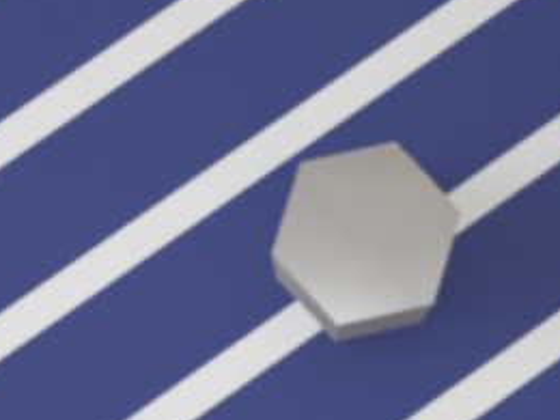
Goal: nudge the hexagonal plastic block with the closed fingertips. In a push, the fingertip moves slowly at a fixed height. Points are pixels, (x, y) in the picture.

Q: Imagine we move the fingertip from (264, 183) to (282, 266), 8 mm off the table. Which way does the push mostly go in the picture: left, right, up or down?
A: down

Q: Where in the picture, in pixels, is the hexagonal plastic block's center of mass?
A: (363, 246)

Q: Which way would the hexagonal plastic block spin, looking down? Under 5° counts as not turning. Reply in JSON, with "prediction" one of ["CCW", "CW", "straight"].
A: {"prediction": "CCW"}
